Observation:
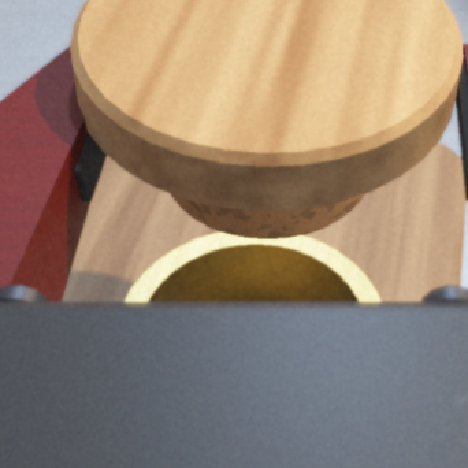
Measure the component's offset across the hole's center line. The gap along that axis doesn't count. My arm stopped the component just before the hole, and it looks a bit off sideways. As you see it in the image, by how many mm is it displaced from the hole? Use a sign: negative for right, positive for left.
-2 mm

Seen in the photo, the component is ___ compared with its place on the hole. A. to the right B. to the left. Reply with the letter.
A

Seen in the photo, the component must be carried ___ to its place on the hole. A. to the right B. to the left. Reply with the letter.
B

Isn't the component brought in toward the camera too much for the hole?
No

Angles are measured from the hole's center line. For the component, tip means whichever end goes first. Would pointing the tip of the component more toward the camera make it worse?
No

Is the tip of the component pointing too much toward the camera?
No
